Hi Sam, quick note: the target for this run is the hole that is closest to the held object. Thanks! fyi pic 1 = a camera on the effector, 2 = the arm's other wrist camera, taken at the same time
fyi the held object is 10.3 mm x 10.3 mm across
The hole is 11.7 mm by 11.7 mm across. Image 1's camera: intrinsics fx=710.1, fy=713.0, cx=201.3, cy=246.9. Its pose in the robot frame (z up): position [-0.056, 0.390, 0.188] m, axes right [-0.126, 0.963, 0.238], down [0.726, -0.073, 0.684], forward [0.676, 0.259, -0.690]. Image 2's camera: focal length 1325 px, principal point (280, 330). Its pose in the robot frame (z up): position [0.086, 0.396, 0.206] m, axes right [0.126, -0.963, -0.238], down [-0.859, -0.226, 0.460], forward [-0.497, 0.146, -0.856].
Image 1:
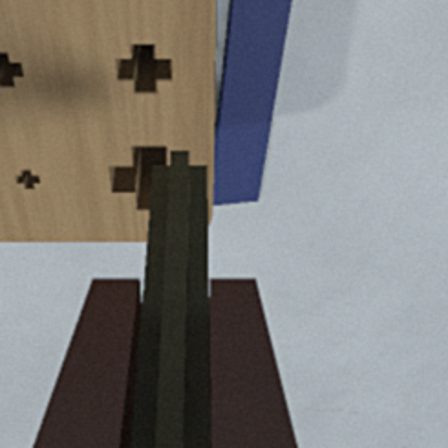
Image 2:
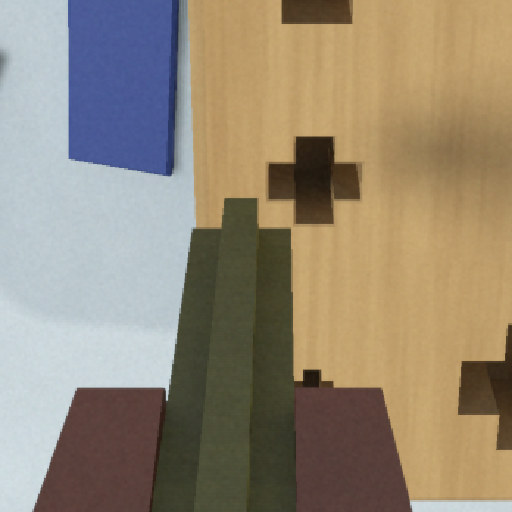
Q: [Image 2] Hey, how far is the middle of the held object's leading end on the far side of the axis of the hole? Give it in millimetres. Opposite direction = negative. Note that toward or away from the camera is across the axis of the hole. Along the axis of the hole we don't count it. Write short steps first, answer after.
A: Image 2: tip at (241, 243), hole at (314, 182)
Image 1: tip at (180, 172), hole at (143, 70)
Let g be the gap along the axis, d the offset away from image 2's camera, and s the offset to the right in image 2
s ≈ -8.3 mm
In image 2 it looks 5.8 mm out along the axis: 0.37 g + 0.93 d + 0.06 s = 5.8
In image 1 it looks 17.7 mm out along the axis: 0.52 g - 0.85 d + 0.13 s = 17.7
Solving: g = 28.6 mm, d = -4.6 mm
Answer: -4.6

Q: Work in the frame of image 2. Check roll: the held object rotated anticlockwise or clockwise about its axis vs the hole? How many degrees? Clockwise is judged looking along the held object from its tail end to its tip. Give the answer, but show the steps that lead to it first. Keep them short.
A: Across its tip, its midline runs from (192, 243) to (291, 243)
Matched to the hole, that would run from (192, 243) to (291, 243)
So it's rolled about 0°
Answer: 0°

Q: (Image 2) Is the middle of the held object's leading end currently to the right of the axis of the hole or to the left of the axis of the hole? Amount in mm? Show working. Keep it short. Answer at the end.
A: Tip at (241, 243), hole at (314, 182)
Gap along the axis ≈ 28.6 mm
Pushed straight in, it lands at (247, 146)
Its miss has a component of 66.8 px to the left
Scale that way ≈ 8.07 px/mm
Offset = 66.8 / 8.07 = 8.3 mm
Answer: left, 8.3 mm

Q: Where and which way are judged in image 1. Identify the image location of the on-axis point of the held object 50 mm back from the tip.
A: (172, 399)

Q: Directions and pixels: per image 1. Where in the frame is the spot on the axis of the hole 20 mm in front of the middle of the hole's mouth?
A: (137, 124)

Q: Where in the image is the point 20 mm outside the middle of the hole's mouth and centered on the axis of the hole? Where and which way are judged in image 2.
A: (318, 249)

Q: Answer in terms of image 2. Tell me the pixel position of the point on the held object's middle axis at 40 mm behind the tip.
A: (228, 458)

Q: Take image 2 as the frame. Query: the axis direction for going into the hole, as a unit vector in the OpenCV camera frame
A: [0.00, -0.47, 0.88]

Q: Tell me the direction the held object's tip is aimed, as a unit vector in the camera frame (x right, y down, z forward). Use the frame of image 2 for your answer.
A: [0.00, -0.47, 0.88]

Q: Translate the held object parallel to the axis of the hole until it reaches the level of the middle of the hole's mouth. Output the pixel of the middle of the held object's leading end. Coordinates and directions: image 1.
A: (183, 89)

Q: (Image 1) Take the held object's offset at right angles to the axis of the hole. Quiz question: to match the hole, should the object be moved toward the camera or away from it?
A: Toward it
